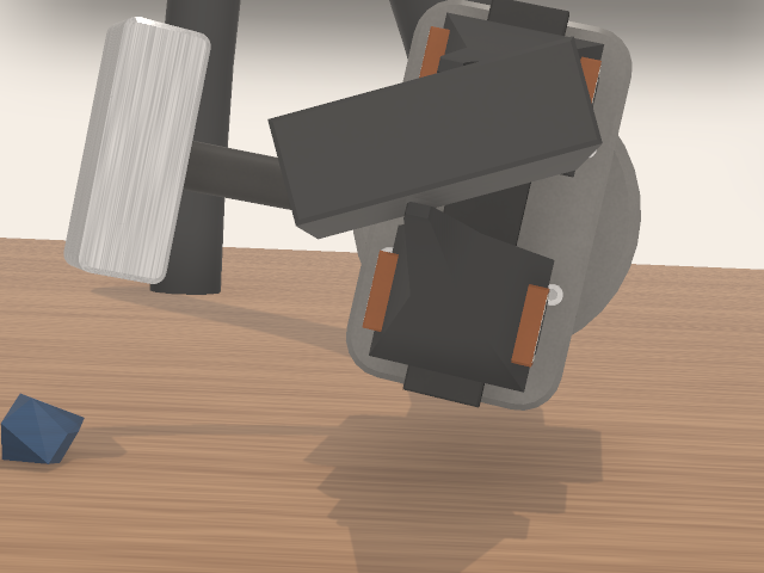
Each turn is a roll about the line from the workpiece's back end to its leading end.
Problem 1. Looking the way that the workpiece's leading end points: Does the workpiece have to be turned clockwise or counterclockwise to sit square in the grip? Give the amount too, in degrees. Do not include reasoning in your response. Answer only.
Counterclockwise, 28°
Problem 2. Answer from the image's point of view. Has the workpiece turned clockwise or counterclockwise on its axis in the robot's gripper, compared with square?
Counterclockwise
